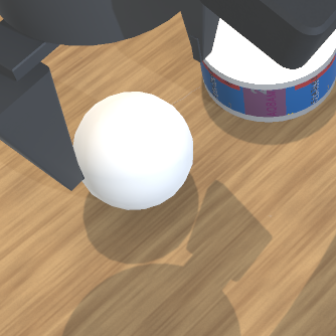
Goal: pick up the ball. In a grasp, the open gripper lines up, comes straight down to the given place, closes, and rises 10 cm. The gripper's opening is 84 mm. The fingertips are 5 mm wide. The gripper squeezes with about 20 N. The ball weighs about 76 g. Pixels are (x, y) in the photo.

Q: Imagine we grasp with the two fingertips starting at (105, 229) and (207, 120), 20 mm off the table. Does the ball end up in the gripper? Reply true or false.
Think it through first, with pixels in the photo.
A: Way in: clear.
The fingers overlap it by 40 mm from their tips.
Width at the pads: 57 mm
Once gripped, the pads press on it about 20° from head-on.
Weight: about 76 g
Center of mass: (134, 150), 14 mm horizontally from the middle of where it's gripped
The pads can hold that.
Answer: true
